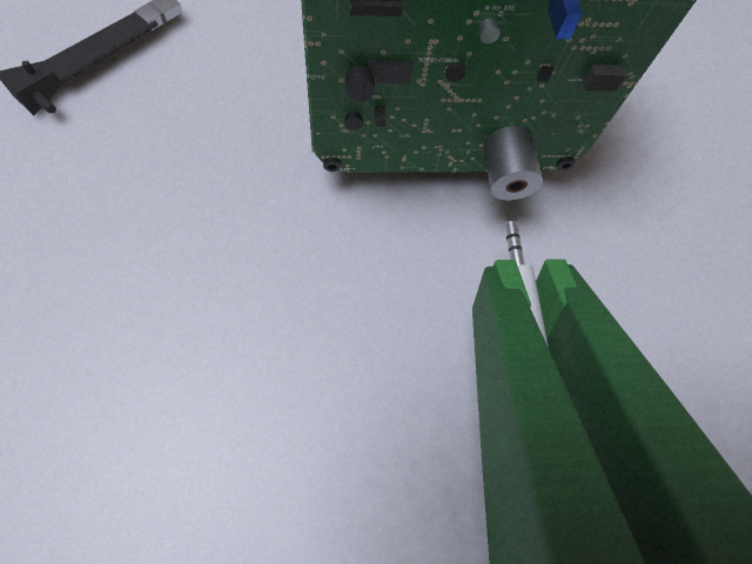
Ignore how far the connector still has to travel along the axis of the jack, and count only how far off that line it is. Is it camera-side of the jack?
Yes.
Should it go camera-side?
No.
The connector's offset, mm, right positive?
-3.4 mm
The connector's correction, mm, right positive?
3.4 mm
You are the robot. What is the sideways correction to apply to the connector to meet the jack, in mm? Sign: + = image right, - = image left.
+3.4 mm
